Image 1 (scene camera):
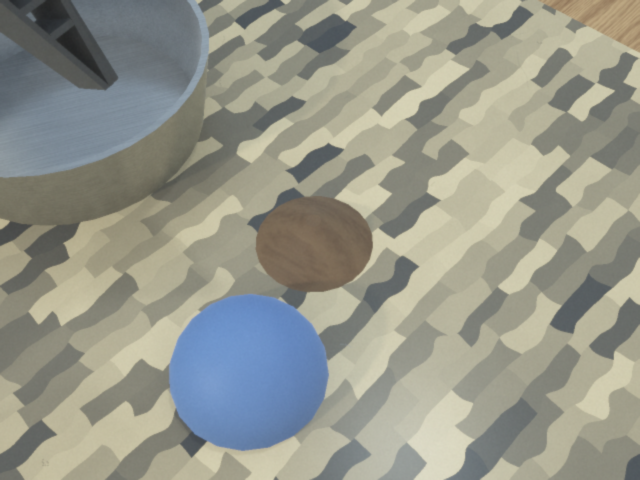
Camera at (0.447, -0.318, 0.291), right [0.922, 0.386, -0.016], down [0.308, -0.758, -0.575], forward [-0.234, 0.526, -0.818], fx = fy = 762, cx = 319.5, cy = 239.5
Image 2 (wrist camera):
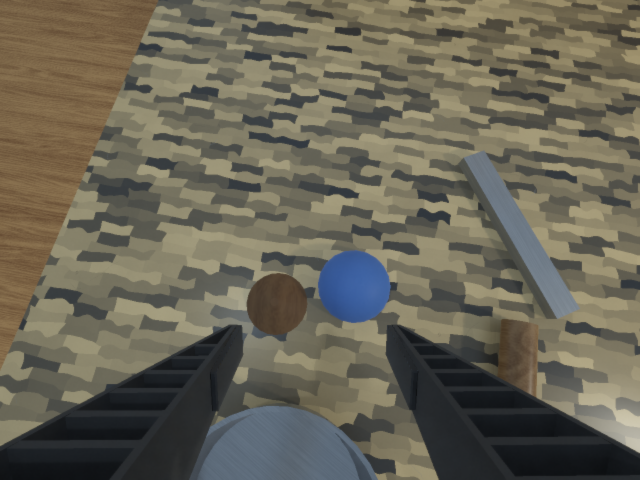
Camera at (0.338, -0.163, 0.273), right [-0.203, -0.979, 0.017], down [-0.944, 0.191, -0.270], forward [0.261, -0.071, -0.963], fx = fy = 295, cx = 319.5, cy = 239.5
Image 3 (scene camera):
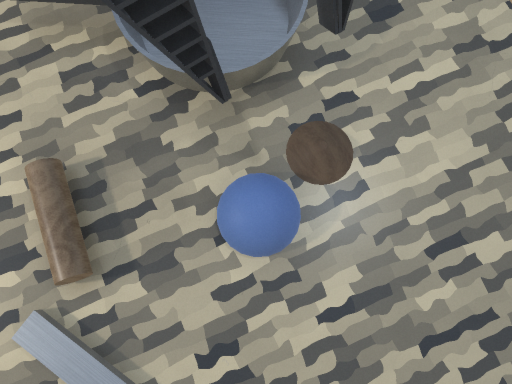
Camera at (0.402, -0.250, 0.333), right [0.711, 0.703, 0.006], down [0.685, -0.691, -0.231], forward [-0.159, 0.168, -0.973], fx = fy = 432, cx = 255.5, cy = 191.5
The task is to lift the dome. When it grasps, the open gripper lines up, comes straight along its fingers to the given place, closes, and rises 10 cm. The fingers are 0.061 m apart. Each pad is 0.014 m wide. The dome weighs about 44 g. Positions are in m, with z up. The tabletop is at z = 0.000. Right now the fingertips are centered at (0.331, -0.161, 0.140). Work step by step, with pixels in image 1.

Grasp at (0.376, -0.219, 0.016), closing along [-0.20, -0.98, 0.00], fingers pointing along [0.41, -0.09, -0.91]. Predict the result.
Open fingertips: (211, 466) and (306, 342)
Their height above the table: 0.016 m
Way in: a finger hits the dome at (281, 314).
Answer: A finger hits the dome on the way in.
